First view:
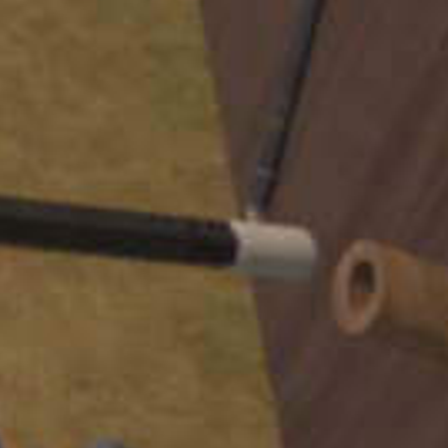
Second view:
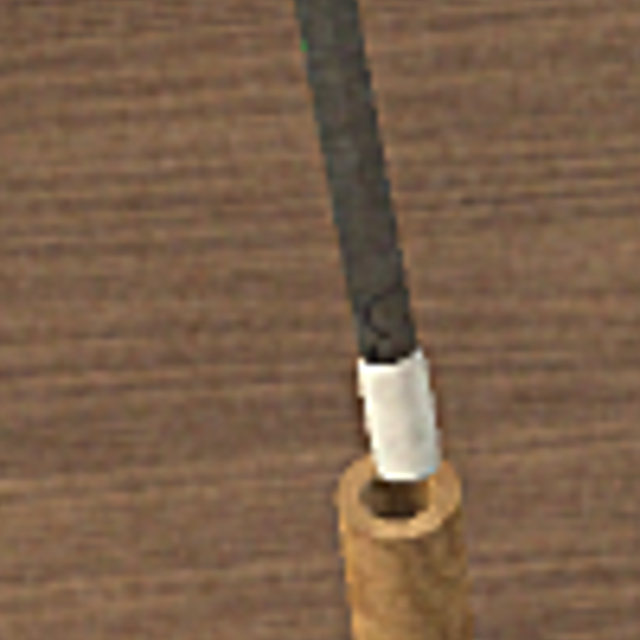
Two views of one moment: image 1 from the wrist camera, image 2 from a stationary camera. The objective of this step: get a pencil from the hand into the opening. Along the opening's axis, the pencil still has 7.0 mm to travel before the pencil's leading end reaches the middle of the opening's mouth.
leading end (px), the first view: (303, 253)
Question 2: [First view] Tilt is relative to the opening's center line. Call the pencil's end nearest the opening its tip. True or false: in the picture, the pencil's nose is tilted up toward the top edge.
True
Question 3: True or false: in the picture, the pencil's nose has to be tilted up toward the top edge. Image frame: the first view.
False
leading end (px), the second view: (411, 473)
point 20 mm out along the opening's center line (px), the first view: (230, 238)
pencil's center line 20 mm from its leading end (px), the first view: (193, 242)
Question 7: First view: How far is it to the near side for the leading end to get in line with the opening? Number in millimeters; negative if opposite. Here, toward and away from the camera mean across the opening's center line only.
+3.9
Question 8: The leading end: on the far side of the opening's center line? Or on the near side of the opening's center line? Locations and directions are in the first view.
far side
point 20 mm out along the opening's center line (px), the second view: (383, 362)
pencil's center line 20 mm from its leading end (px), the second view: (380, 304)
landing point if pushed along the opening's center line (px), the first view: (347, 269)
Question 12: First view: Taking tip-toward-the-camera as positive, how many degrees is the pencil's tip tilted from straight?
-17 degrees
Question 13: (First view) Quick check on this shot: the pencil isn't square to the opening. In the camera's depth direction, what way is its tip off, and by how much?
Away from the camera, 17°
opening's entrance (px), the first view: (358, 286)
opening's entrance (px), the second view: (398, 493)
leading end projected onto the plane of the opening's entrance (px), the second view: (415, 517)
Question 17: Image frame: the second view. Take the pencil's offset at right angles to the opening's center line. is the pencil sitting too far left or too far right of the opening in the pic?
too far right
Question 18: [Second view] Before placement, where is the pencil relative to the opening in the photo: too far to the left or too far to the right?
It's too far to the right.
